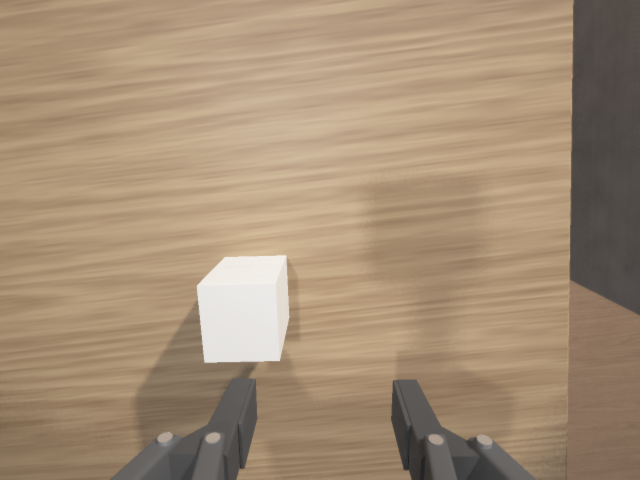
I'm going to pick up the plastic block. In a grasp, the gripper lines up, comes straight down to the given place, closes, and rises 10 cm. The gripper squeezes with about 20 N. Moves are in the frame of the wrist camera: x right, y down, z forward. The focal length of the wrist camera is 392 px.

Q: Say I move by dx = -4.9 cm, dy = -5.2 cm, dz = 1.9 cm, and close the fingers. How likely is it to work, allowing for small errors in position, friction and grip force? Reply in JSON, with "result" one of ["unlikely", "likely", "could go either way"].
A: {"result": "could go either way"}

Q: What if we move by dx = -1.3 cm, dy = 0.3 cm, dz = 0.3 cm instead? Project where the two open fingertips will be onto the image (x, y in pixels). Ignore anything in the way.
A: [226, 403] and [358, 404]

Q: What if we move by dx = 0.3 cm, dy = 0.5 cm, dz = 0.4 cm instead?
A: [264, 406] and [396, 407]

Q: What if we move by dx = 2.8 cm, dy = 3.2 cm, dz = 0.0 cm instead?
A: [323, 476] and [458, 478]
